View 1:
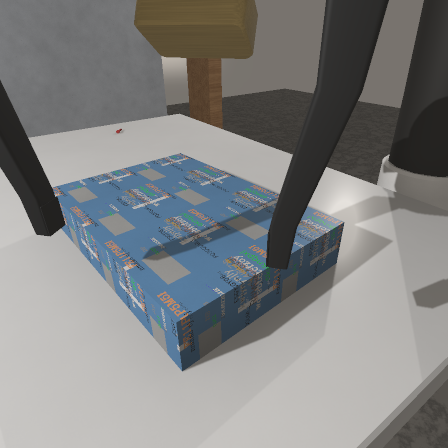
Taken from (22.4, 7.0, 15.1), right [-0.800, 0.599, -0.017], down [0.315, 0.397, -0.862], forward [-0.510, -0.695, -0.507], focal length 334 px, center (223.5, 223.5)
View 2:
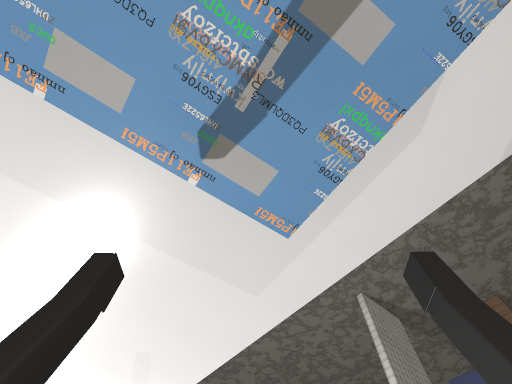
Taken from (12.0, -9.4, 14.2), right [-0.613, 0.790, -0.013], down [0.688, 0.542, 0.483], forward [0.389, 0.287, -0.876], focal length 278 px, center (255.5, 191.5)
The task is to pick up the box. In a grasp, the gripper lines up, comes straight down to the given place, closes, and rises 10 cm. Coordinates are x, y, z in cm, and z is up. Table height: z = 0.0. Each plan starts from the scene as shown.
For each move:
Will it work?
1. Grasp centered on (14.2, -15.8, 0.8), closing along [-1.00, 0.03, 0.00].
No
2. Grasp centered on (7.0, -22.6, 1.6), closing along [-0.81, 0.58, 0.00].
No
